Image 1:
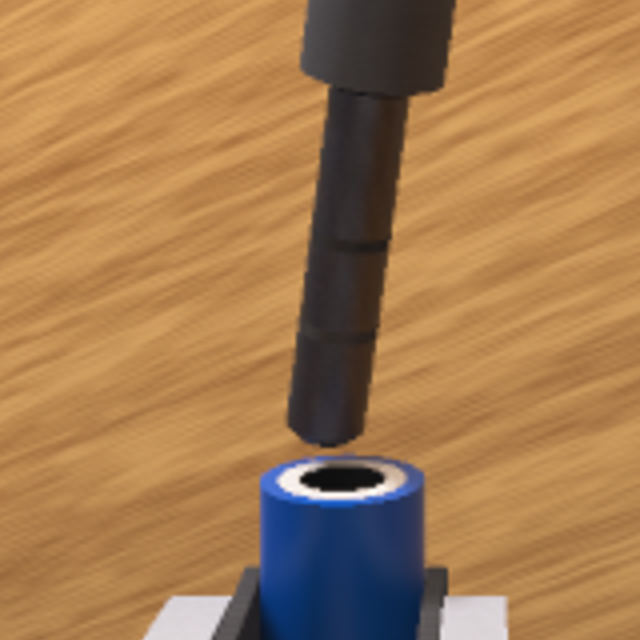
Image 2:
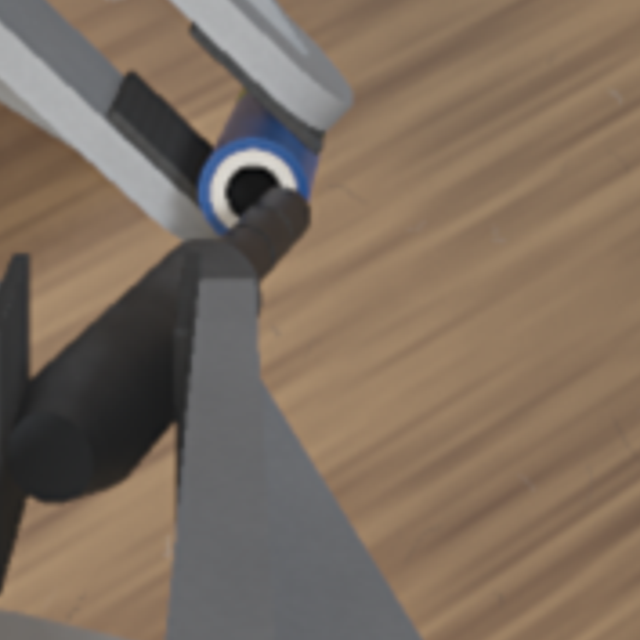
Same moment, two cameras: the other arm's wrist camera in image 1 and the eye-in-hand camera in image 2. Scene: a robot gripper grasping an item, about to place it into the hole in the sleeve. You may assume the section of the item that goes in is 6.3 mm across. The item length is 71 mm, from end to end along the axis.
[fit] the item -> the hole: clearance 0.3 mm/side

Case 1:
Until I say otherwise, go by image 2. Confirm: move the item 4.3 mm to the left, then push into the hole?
No. Swing the item's tail end 10° to the right and 4° toward the viewer, pivoting on its tip. Then make that move, and guide it straight in.
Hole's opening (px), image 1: (342, 479)
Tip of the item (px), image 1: (323, 435)
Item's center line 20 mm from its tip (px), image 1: (355, 197)
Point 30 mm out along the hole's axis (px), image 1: (340, 97)
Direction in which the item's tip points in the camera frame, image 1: [-0.14, 0.97, 0.19]
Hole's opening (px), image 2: (253, 193)
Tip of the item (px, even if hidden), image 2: (287, 211)
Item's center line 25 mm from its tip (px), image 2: (222, 278)
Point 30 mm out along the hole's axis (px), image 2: (225, 271)
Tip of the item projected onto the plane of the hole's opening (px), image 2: (288, 206)
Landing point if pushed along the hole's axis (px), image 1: (323, 464)
